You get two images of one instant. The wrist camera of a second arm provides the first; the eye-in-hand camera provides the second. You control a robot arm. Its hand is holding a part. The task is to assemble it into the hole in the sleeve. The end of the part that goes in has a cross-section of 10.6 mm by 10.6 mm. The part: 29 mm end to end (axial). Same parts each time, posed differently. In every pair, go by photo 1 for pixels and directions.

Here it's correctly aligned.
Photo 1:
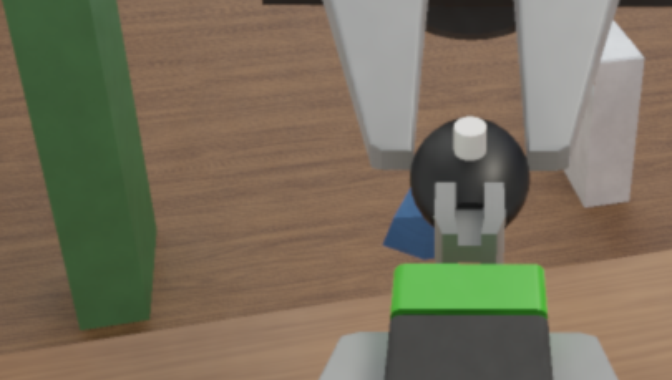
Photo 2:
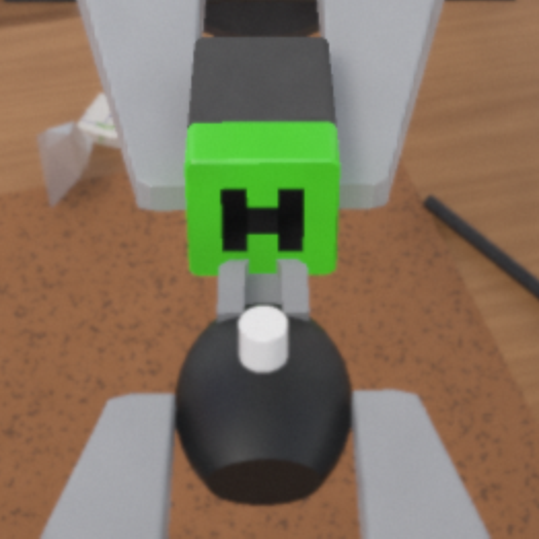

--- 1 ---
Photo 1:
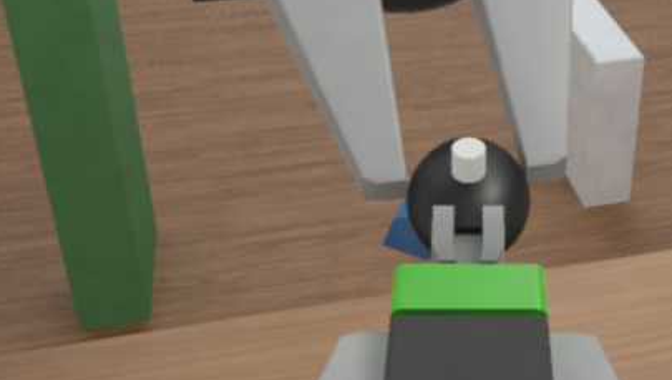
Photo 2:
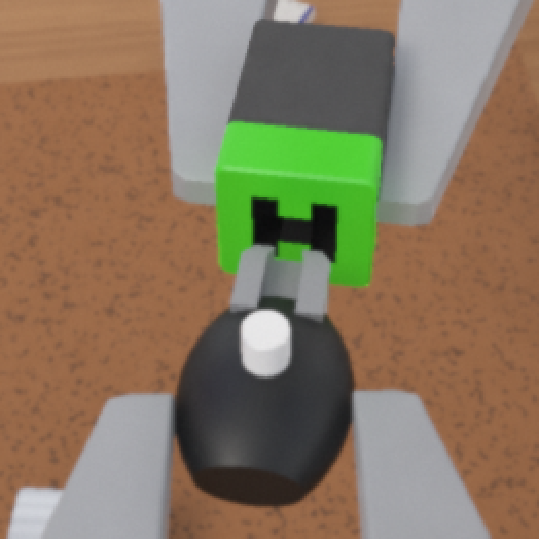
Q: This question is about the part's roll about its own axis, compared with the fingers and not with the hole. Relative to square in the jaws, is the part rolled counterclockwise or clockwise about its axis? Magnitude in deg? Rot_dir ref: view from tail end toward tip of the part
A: counterclockwise, 0.6 degrees

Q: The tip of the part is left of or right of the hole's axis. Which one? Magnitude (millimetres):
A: left, 0.2 mm

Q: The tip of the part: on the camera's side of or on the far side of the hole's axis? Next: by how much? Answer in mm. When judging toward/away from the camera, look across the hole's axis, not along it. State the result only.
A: 0.0 mm

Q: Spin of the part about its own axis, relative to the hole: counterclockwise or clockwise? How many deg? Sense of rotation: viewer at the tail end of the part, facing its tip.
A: 0.0 degrees

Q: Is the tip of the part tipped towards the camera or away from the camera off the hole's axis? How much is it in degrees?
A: 0.0 degrees

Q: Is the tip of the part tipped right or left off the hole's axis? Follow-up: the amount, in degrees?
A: 0.0 degrees

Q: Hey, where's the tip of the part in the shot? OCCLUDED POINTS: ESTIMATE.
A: [467, 280]

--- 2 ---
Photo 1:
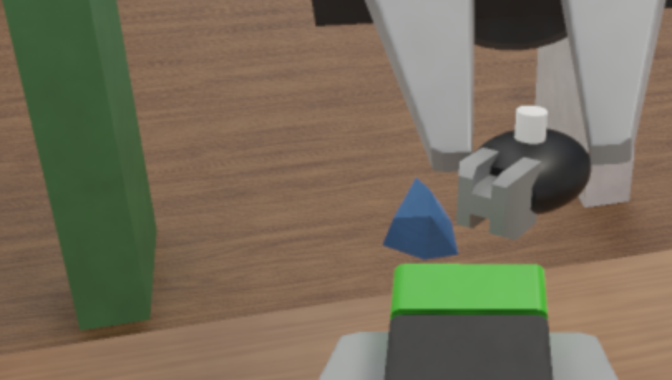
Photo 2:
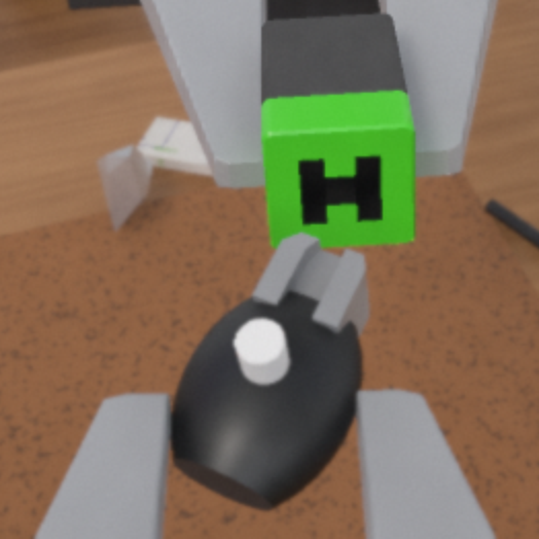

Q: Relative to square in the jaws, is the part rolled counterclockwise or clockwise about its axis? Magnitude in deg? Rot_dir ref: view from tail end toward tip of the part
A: counterclockwise, 7.3 degrees

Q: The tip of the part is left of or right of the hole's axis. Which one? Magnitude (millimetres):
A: right, 1.7 mm

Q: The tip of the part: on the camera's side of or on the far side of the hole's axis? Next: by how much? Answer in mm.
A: camera's side, 3.7 mm

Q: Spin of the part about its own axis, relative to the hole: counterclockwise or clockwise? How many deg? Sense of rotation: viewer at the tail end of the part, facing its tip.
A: clockwise, 1.6 degrees

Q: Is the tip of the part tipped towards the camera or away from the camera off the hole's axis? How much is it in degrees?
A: towards, 19.4 degrees

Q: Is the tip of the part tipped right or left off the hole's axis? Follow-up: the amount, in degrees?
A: left, 27.6 degrees

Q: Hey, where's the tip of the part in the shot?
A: [480, 206]
